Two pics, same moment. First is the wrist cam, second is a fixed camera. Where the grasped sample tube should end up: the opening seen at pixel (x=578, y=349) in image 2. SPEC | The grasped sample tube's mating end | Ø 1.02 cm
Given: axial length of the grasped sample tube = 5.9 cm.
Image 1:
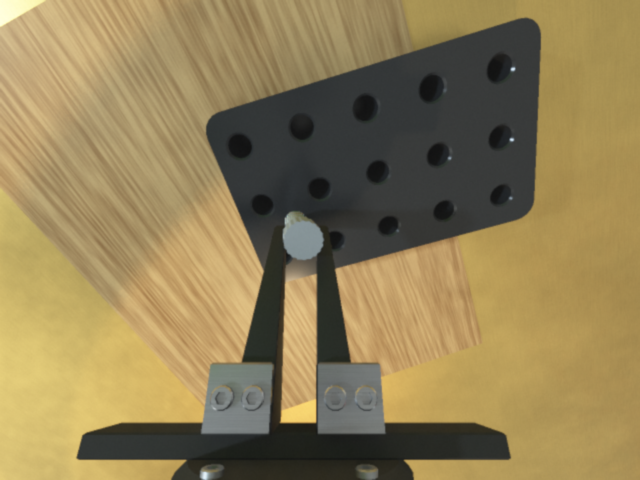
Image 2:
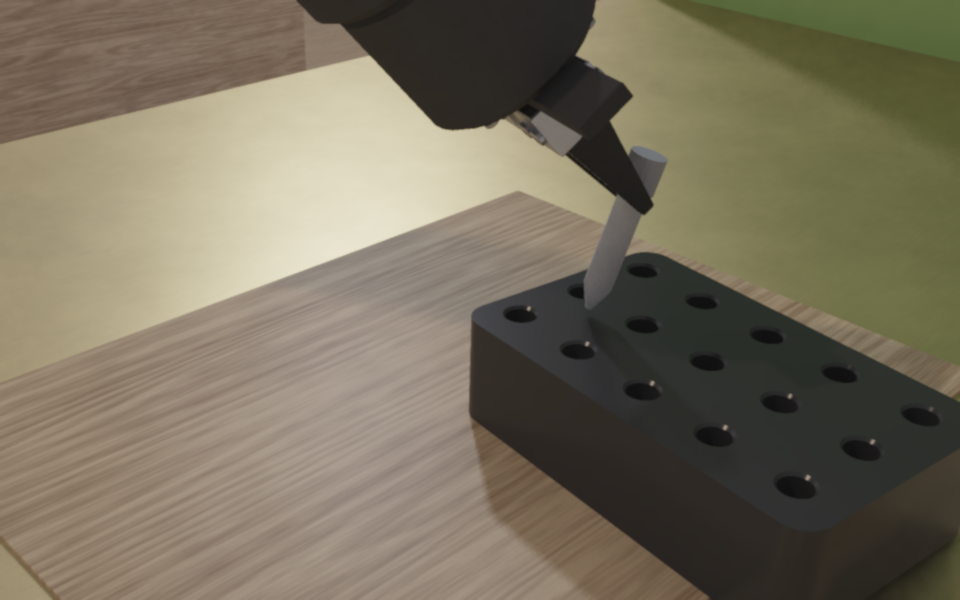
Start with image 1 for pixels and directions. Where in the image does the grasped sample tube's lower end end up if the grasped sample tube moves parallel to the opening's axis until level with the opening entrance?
(294,217)

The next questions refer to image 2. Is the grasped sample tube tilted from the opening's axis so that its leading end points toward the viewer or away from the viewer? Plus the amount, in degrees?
4.0° toward

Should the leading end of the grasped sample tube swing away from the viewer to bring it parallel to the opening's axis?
Yes

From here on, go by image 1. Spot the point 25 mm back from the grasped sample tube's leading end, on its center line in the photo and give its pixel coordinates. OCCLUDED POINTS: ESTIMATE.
(297,225)

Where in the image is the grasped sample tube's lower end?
(294,219)

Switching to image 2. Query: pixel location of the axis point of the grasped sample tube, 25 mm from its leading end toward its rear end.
(613,245)

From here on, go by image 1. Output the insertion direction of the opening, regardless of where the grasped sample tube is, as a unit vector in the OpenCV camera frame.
[-0.06, -0.43, 0.90]

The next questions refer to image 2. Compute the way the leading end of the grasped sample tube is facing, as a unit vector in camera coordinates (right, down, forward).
[-0.30, 0.86, 0.42]

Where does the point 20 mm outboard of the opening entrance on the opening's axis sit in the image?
(582,296)

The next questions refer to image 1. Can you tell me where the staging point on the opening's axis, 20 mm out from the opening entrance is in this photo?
(339,259)

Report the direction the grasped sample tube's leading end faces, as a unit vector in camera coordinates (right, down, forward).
[-0.13, -0.17, 0.98]

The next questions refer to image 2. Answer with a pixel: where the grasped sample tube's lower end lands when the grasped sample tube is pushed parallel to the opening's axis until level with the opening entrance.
(588,314)

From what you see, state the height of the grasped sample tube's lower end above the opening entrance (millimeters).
2.5

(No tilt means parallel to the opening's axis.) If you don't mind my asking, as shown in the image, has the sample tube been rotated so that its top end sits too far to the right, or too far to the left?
Its top end sits 15.5° too far to the right.

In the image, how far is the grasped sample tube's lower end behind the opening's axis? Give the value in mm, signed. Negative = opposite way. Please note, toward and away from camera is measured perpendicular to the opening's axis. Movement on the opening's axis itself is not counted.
25.4

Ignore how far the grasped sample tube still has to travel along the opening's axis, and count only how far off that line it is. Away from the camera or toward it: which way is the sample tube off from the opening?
away

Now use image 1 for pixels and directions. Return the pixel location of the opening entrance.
(334,241)

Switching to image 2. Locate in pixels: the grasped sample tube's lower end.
(588,307)

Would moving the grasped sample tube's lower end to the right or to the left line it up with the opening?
Left

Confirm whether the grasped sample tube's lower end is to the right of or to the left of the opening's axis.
Right

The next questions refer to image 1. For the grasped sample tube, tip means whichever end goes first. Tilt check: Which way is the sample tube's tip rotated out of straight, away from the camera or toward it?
The tip is rotated 15.0° away from the camera.

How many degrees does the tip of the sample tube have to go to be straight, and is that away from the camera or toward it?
15.0°, toward the camera

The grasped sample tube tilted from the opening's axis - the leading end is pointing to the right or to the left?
Left
